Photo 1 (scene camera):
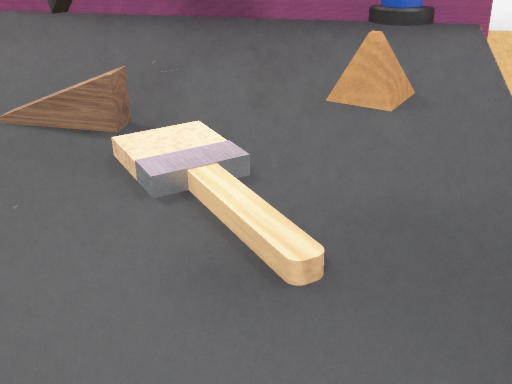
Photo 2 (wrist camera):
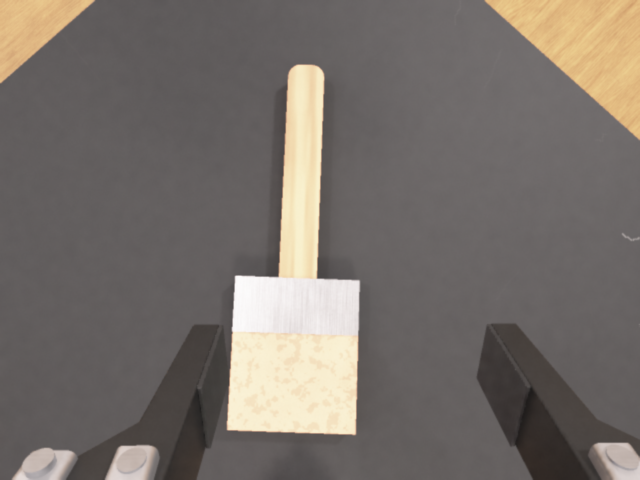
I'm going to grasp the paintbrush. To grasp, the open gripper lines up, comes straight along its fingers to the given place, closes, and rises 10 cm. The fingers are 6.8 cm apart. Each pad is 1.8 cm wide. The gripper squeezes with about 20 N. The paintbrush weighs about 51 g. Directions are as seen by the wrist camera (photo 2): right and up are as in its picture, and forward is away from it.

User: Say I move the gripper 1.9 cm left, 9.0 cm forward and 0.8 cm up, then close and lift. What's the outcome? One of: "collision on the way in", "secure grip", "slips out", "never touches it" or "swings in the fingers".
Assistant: secure grip

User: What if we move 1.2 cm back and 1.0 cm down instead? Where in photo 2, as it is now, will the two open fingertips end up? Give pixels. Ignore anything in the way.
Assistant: [214, 406] and [499, 405]

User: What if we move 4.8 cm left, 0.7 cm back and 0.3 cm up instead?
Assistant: [28, 347] and [300, 346]

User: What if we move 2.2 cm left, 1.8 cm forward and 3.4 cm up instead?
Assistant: [169, 225] and [389, 224]

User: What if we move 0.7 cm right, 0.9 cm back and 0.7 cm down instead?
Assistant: [244, 389] and [521, 388]
